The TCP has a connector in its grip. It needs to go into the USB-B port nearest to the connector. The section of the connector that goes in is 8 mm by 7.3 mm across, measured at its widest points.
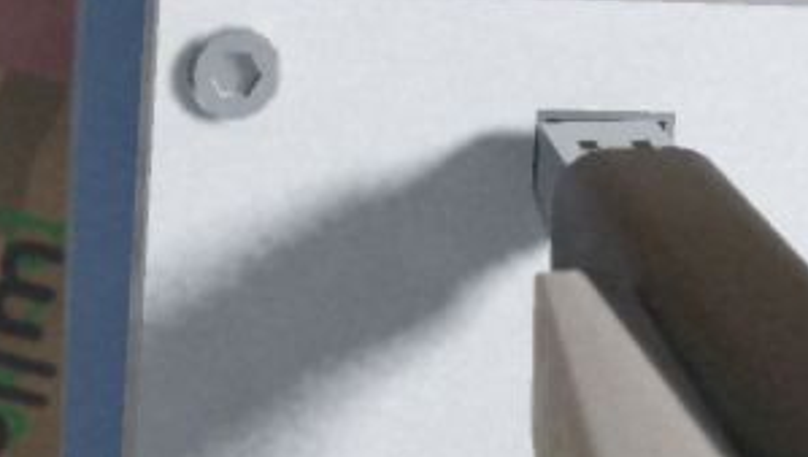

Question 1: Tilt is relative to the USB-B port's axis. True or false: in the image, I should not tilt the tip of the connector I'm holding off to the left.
False
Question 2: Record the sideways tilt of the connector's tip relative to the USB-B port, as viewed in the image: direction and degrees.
Right, 4°
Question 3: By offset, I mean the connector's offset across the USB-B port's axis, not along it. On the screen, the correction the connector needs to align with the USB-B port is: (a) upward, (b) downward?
(b) downward
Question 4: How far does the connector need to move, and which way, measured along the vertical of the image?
1.5 mm toward the bottom
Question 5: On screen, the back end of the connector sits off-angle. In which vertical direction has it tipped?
Down
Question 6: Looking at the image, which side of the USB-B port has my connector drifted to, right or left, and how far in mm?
Left, 1.6 mm
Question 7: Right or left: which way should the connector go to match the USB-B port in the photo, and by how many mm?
Right, 1.6 mm
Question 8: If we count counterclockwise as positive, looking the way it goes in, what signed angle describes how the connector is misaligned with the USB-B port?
3°
